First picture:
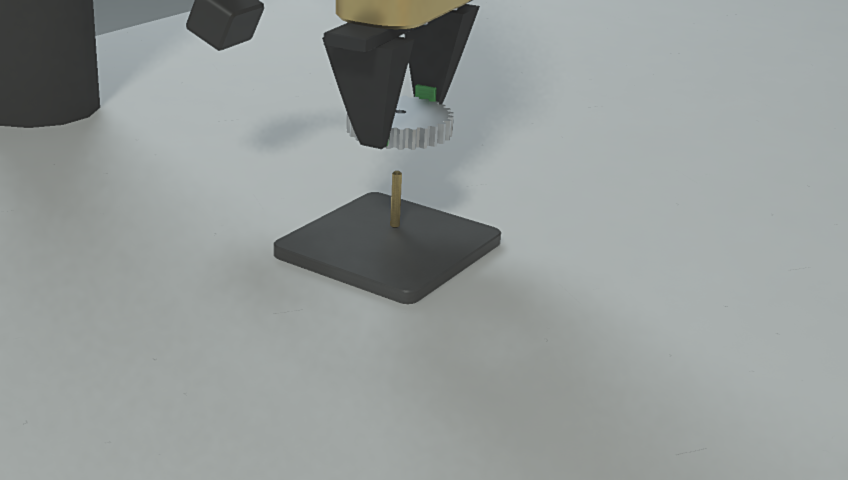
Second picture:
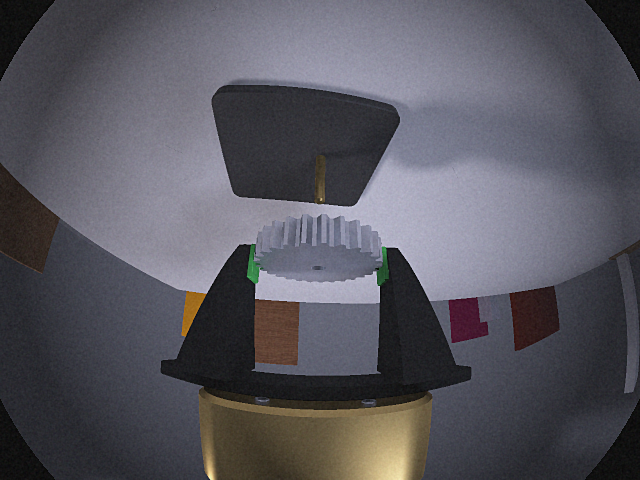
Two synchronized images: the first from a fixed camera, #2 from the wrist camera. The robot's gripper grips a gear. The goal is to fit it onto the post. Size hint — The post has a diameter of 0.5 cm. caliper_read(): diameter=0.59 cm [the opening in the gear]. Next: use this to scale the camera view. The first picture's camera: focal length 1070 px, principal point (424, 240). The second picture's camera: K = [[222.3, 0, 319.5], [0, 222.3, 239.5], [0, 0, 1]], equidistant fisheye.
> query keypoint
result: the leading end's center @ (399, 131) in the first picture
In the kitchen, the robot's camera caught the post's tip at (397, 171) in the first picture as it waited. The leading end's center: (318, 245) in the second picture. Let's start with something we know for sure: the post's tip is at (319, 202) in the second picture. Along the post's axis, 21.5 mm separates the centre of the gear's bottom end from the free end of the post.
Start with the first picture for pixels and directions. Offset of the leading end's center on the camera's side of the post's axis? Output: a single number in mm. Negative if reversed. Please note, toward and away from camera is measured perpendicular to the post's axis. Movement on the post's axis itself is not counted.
0.1
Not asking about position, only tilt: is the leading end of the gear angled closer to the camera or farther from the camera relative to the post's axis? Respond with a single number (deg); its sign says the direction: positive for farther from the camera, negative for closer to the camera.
0
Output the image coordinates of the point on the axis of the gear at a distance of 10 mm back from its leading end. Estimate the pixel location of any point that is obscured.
(400, 111)
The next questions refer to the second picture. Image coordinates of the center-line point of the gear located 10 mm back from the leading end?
(318, 267)
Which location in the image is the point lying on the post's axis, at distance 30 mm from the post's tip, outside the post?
(318, 264)
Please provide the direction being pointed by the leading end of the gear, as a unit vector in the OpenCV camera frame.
[0.02, -0.91, 0.41]
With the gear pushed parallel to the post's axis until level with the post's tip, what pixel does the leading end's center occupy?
(319, 203)
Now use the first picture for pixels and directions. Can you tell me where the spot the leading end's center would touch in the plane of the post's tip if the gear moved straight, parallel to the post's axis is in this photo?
(397, 171)
